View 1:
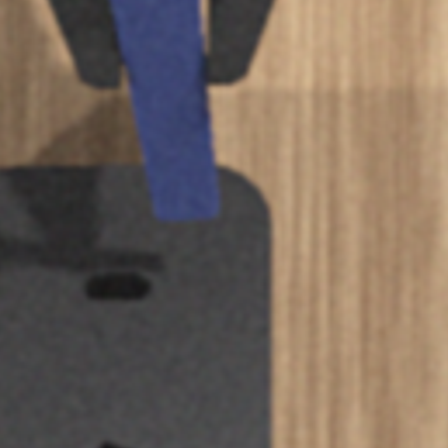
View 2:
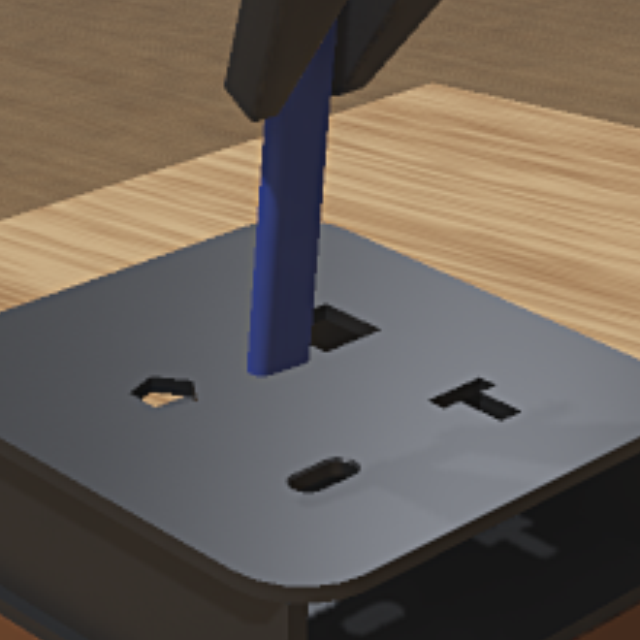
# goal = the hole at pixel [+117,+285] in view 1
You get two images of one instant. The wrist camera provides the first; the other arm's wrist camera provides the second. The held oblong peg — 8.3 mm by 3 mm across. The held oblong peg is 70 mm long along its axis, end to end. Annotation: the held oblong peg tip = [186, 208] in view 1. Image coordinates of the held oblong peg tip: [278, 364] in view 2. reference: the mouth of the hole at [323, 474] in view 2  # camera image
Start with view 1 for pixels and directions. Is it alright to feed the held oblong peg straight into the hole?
No. Tilt the held oblong peg's tail end 4 degrees to the right, pivoting on its tip. Shift the held oblong peg 10.2 mm to the left and 1.3 mm toward the viewer. Then push it straight in.
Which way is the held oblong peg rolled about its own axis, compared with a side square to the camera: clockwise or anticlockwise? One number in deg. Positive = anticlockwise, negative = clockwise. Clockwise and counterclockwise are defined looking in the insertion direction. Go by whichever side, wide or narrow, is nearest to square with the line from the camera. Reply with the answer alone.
-8
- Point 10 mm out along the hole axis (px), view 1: [112, 255]
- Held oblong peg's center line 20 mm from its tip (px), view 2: [291, 190]
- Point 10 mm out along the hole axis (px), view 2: [326, 397]
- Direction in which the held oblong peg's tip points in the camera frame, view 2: [-0.11, 0.87, 0.47]
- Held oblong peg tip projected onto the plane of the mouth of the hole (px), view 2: [274, 511]
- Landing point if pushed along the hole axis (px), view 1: [187, 269]
